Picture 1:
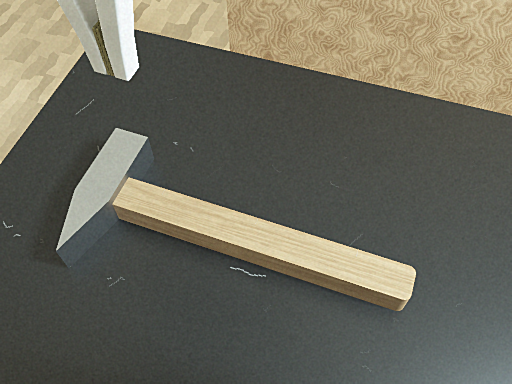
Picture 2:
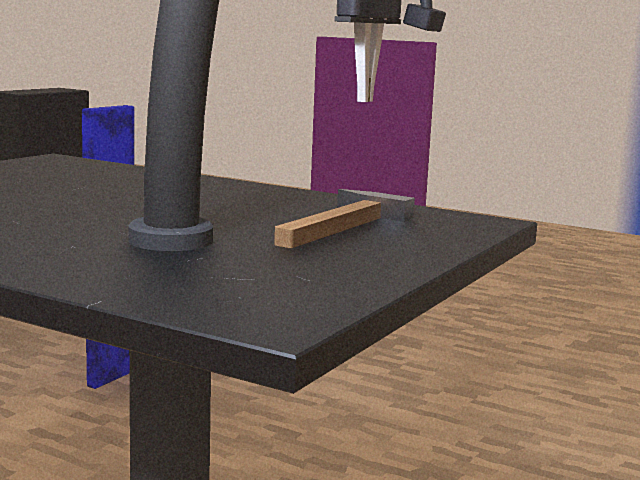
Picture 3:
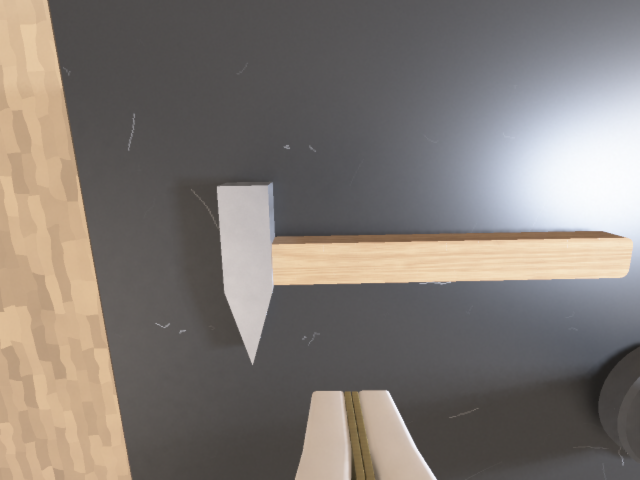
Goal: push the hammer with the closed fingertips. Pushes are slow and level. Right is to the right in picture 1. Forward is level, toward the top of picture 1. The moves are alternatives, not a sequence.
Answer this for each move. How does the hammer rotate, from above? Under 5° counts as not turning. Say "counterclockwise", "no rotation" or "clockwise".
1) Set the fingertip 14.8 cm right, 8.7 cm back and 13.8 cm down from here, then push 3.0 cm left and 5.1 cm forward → counterclockwise
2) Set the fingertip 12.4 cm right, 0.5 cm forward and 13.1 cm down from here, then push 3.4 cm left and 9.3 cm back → clockwise
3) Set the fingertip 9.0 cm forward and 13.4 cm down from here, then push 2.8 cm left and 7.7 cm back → no rotation
